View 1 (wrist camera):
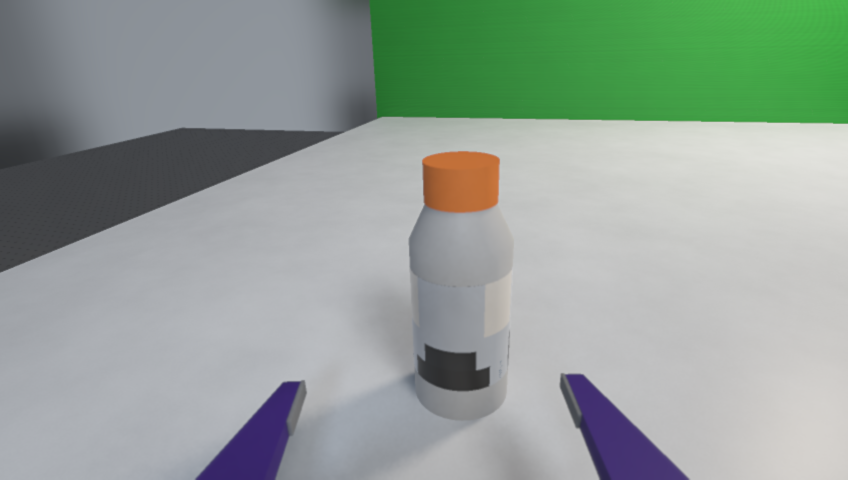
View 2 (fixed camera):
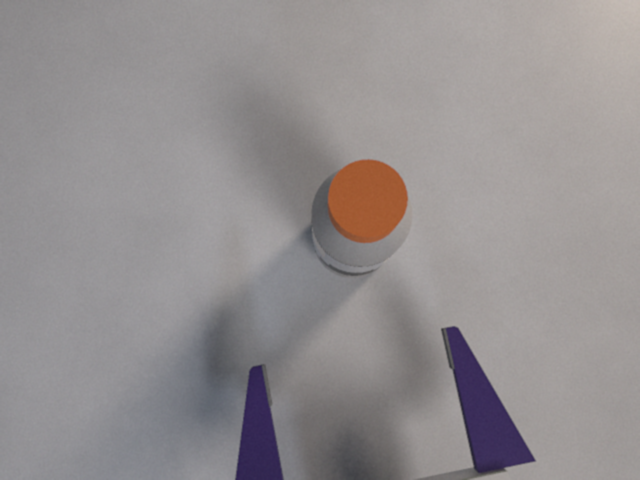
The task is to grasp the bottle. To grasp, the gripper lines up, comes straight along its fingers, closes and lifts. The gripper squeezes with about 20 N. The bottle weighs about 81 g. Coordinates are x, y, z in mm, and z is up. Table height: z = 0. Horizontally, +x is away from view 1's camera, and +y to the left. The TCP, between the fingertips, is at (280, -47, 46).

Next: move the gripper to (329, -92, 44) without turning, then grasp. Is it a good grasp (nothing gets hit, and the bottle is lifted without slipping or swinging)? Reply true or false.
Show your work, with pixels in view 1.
Open fingertips: (445, 304) and (638, 299)
Their height above the table: 44 mm
Way in: a finger hits the bottle at (445, 320).
Answer: false

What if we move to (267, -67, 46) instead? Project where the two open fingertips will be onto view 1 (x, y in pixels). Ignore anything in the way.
(367, 416) and (645, 409)

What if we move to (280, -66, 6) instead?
(376, 478) and (605, 473)

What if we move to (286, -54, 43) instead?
(333, 380) and (575, 374)
